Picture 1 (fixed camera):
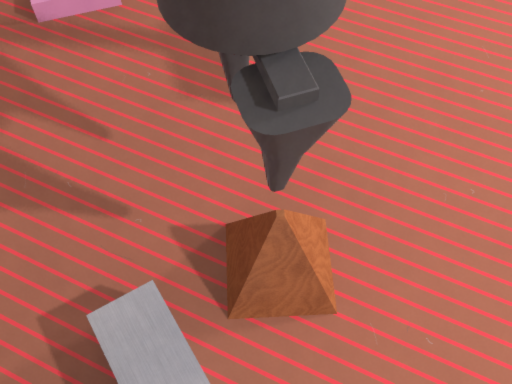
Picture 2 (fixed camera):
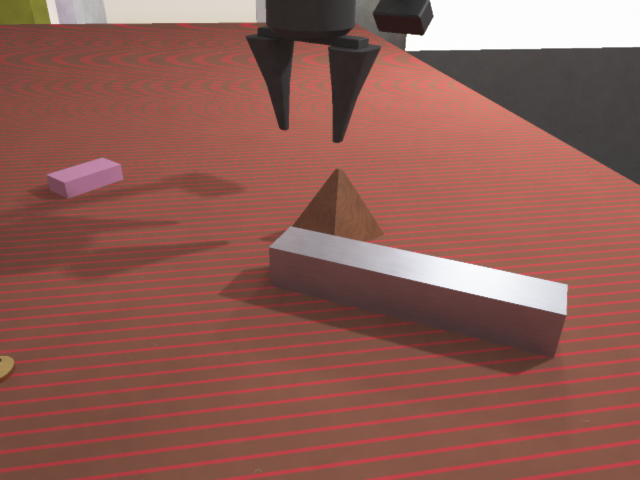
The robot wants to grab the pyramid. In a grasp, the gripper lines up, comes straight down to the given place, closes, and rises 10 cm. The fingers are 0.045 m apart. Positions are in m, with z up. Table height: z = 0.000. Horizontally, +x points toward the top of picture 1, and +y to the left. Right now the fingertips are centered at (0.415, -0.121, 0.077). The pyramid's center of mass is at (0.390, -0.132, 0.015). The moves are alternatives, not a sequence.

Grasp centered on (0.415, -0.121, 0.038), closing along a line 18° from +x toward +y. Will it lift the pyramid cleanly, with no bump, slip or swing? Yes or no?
No

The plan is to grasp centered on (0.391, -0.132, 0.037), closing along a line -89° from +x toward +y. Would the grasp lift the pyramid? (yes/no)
yes

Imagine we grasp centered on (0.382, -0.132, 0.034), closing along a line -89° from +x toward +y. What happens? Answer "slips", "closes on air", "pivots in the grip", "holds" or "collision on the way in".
holds
